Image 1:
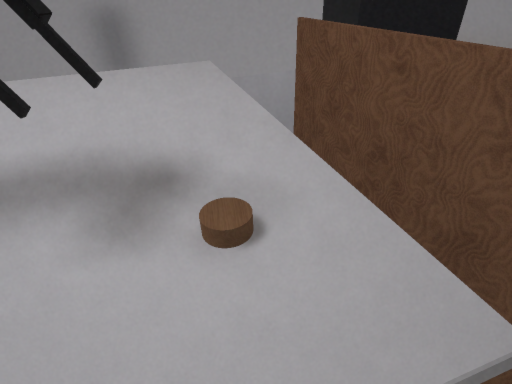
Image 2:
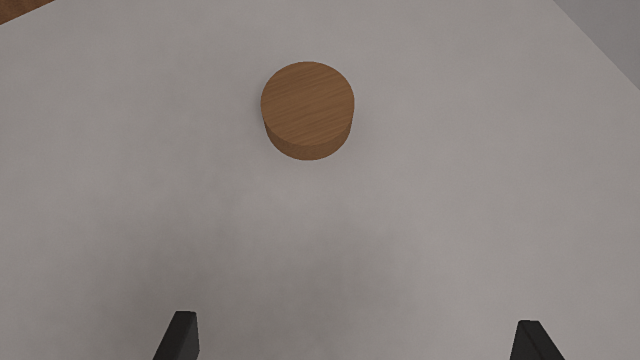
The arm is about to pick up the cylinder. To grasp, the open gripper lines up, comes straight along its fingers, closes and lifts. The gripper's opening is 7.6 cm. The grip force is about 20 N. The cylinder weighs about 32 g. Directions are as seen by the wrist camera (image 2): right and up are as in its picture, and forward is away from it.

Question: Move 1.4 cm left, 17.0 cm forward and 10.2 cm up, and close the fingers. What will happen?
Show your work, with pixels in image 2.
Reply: Open fingertips: (249, 74) and (372, 78)
Their height above the table: 1.2 cm
Way in: clear.
The fingers overlap it by 2.0 cm from their tips.
Width at the pads: 5.1 cm
Once gripped, the pads press on it about 20° from head-on.
Weight: about 32 g
Center of mass: (307, 111)
The pads can hold that.
Answer: It's held firmly, and lifts cleanly.
